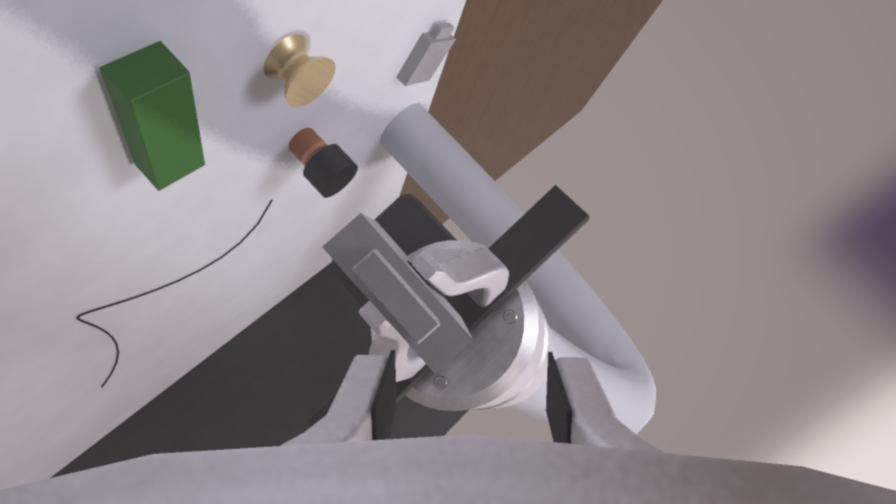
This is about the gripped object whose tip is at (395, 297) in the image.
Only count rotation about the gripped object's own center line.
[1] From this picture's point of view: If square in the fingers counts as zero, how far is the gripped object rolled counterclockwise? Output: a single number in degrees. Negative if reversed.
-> -2
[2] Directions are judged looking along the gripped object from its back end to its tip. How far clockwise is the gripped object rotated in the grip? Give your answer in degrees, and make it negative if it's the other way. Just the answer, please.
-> -2
